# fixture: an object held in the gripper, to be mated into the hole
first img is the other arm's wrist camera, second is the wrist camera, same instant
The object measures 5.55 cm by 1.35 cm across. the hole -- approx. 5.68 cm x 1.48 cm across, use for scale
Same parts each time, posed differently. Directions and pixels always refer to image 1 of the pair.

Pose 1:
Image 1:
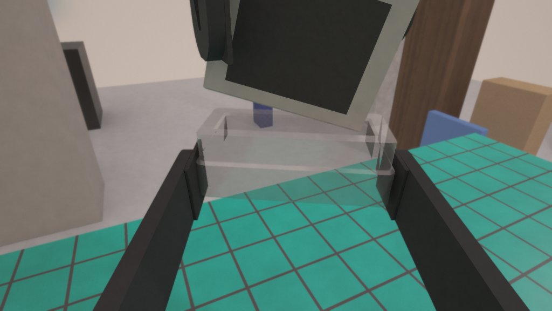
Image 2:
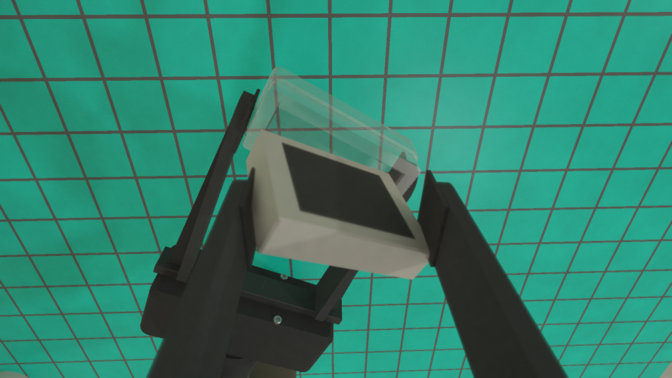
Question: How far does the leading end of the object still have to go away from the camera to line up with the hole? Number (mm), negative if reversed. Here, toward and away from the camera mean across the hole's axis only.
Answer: 1.6
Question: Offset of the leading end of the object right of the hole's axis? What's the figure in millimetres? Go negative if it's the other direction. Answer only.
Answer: -4.5
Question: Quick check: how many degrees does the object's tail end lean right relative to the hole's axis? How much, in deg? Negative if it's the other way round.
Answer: 15
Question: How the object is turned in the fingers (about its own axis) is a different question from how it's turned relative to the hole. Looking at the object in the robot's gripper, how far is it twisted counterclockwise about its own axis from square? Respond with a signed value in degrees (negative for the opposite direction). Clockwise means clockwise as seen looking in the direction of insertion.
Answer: -28
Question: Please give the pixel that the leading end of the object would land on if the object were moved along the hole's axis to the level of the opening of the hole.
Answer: (283, 124)
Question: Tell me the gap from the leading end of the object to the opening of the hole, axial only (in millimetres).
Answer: 7.9

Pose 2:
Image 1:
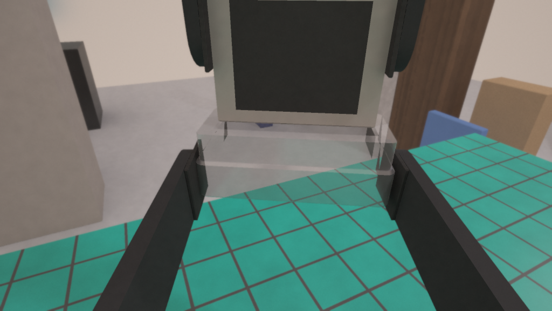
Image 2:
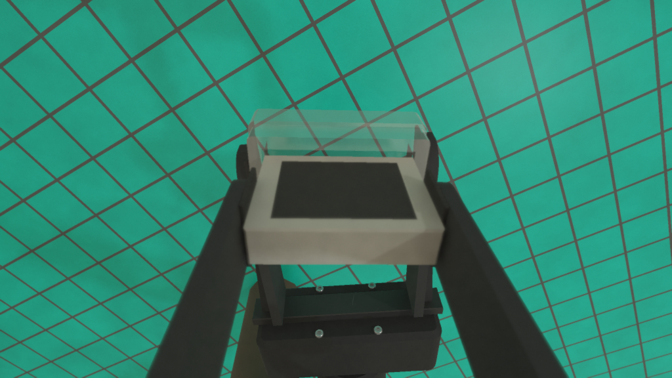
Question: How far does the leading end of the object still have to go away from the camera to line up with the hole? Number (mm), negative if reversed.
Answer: -0.3
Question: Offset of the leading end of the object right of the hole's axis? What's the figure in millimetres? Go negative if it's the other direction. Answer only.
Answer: 0.1
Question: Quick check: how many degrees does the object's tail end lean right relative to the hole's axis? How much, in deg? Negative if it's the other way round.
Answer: 0
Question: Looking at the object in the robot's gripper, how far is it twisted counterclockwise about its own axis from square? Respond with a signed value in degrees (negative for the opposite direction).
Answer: 0
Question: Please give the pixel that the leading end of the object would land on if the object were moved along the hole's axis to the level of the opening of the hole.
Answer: (295, 123)
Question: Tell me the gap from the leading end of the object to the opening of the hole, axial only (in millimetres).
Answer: 1.9

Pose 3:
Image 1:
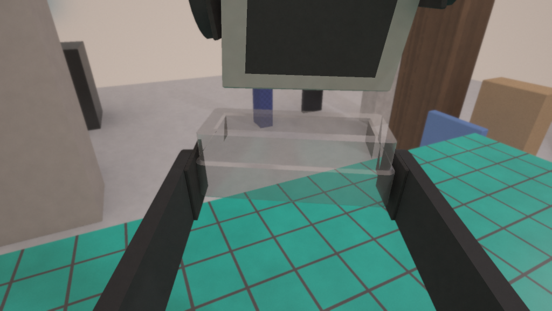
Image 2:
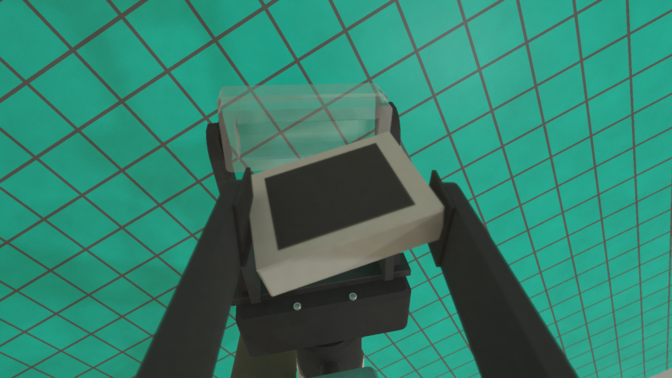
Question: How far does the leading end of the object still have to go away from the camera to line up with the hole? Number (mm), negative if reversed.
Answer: 3.6
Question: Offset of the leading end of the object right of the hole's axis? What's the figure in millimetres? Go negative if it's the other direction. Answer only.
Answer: 2.9
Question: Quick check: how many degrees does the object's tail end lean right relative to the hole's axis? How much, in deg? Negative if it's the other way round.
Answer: 5
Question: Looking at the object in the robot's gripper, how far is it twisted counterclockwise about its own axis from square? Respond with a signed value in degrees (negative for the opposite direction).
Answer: 13
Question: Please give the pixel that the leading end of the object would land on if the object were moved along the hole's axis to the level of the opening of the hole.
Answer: (302, 127)
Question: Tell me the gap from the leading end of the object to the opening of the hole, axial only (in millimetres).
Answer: 16.5

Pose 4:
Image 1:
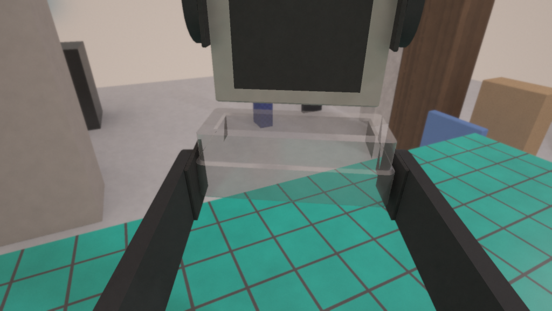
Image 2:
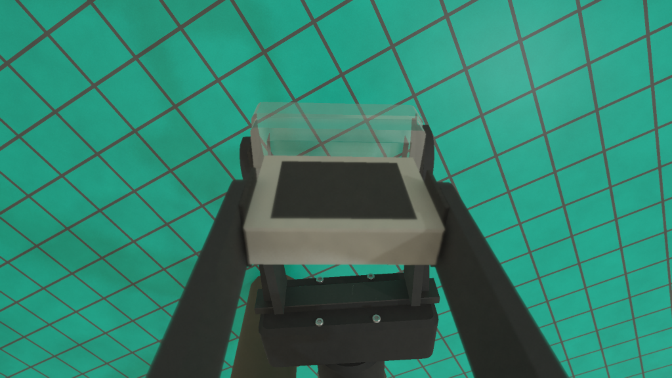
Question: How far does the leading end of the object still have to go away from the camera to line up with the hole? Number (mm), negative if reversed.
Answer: 0.0
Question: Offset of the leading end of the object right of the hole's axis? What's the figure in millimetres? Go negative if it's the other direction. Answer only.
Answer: 0.0
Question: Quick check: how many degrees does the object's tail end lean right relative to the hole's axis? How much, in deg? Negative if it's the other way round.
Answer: 0
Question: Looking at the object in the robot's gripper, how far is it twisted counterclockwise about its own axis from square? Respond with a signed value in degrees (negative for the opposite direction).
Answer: 0
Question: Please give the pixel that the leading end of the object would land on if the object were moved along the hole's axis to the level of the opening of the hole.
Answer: (295, 123)
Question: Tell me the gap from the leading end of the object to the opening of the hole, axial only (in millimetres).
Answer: 9.6
